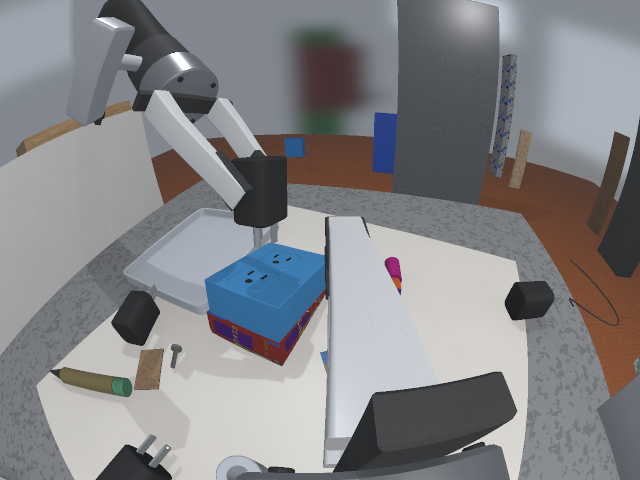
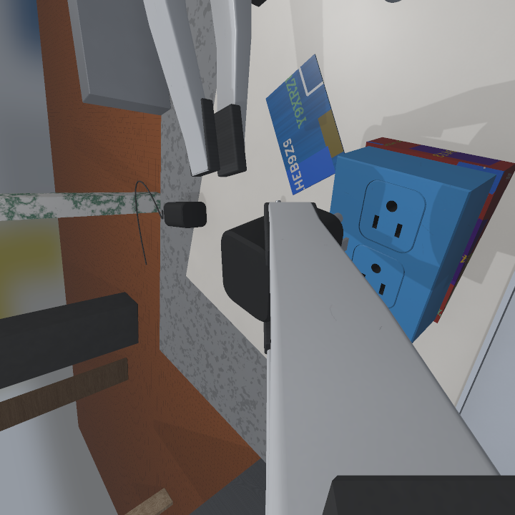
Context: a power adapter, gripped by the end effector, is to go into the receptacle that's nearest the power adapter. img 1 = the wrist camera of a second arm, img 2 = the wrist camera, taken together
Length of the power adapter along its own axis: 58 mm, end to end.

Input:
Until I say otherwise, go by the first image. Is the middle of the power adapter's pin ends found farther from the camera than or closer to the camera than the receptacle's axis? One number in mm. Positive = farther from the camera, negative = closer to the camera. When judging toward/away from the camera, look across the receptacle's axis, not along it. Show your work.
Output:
The first image: tip at x=262, y=243, receptacle at x=253, y=277
The second image: tip at x=337, y=228, receptacle at x=389, y=217
Let g be the gap along the axis, d the offset away from the first image's camera, and s the offset to the right in the first image
s ≈ 7.6 mm
In the first image it looks 22.9 mm out along the axis: 0.87 g + 0.49 d - 0.01 s = 22.9
In the second image it looks -7.1 mm across the axis (down is positive): 0.98 d - 0.18 s = -7.1
Solving: g = 29.7 mm, d = -5.8 mm
Answer: -5.8

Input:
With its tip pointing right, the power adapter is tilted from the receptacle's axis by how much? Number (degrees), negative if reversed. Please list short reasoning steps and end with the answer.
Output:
Tip at x=262, y=243
50 mm back along its center line: x=259, y=170
If it were straight, that would be at x=263, y=170
The difference has a component of 3.3 px left
At about 1.57 px/mm, that's 3.3 / 1.57 = 2.1 mm
Its back end leans asin(2.1 / 50) = 2° that way, so its tip points right
Answer: +2

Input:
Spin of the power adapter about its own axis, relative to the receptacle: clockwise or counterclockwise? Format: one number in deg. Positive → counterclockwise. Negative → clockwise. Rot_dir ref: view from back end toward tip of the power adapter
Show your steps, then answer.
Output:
Across its tip, its midline runs from x=254, y=242 to x=271, y=245
Matched to the receptacle, that would run from x=254, y=242 to x=271, y=245
So it's rolled about 0°
Answer: 0

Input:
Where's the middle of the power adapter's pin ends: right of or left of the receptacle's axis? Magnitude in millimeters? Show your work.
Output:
Tip at x=262, y=243, receptacle at x=253, y=277
Gap along the axis ≈ 29.7 mm
Pushed straight in, it lands at x=263, y=281
Its miss has a component of 10.2 px right
Scale that way ≈ 1.33 px/mm
Offset = 10.2 / 1.33 = 7.7 mm
Answer: 7.7 mm right
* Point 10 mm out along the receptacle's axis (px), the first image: x=252, y=265
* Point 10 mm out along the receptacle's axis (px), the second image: x=378, y=223
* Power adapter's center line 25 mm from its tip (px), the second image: x=302, y=247
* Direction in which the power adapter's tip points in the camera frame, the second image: [0.73, -0.36, 0.58]
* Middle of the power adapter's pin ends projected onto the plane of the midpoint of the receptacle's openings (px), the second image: x=372, y=210
